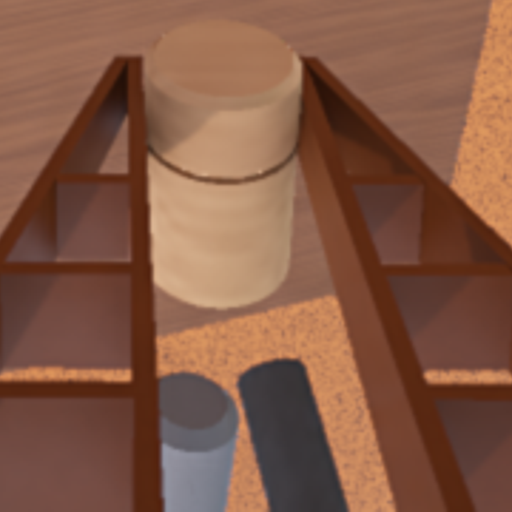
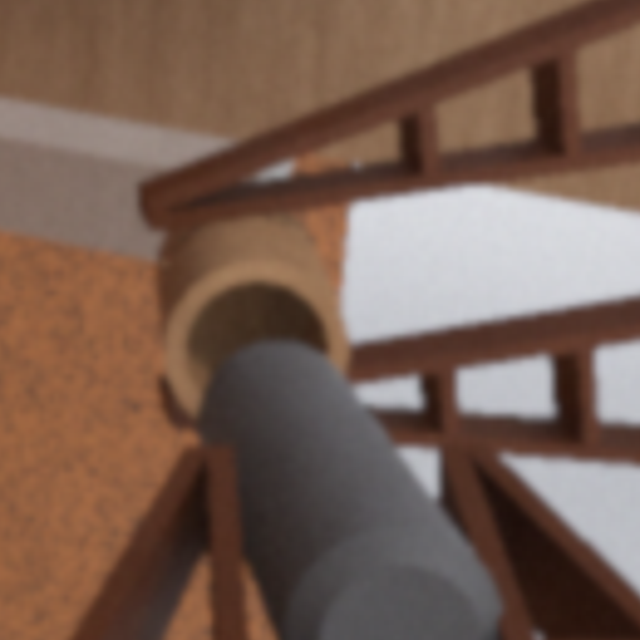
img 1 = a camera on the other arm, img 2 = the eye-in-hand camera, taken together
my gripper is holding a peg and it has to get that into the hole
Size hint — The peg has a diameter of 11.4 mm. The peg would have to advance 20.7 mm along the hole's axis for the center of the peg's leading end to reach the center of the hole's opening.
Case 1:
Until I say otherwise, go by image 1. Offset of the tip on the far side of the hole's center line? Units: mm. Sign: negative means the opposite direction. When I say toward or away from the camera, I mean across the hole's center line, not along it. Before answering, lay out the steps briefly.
Image 1: tip at [190, 399], hole at [215, 253]
Image 2: tip at [273, 414], hole at [257, 350]
Let g be the gap along the axis, d the offset away from image 1's camera, and s the offset to the right in image 1
s ≈ -2.1 mm
In image 1 it looks 15.5 mm out along the axis: 0.75 g - 0.66 d - 0.01 s = 15.5
In image 2 it looks 0.0 mm across the axis (right is positive): -1.0 d - 0.05 s = 0.0
Solving: g = 20.7 mm, d = 0.1 mm
Answer: 0.1

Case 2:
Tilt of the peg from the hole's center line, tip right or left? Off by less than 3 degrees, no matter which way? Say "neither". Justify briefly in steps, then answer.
Tip at [190, 399]
10 mm back along its center line: [180, 469]
If it were straight, that would be at [188, 465]
The difference has a component of 7.2 px left
At about 8.81 px/mm, that's 7.2 / 8.81 = 0.8 mm
Its back end leans asin(0.8 / 10) = 5° that way, so its tip points right
Answer: Right

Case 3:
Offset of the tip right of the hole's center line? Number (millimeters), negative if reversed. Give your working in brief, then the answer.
Tip at [190, 399], hole at [215, 253]
Gap along the axis ≈ 20.7 mm
Pushed straight in, it lands at [195, 251]
Its miss has a component of 20.3 px left
Scale that way ≈ 9.61 px/mm
Offset = 20.3 / 9.61 = 2.1 mm
Answer: -2.1

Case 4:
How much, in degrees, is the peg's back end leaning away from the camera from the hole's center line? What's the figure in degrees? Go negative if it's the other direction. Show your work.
Tip at [190, 399]
10 mm back along its center line: [180, 469]
If it were straight, that would be at [188, 465]
The difference has a component of 5.2 px toward the camera
At about 7.66 px/mm, that's 5.2 / 7.66 = 0.7 mm
Its back end leans asin(0.7 / 10) = 4° that way, so its tip points away from the camera
Answer: -4
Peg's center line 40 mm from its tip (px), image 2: [378, 607]
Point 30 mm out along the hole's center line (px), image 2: [292, 490]
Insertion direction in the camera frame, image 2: [-0.05, -0.19, 0.98]
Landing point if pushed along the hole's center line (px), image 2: [251, 326]
